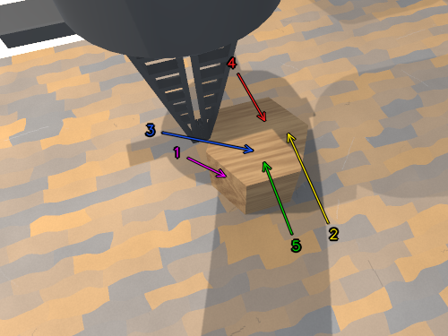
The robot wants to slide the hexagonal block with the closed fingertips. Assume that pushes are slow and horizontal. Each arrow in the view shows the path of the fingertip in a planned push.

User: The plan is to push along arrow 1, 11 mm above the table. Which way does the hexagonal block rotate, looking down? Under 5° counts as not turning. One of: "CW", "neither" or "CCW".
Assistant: CCW
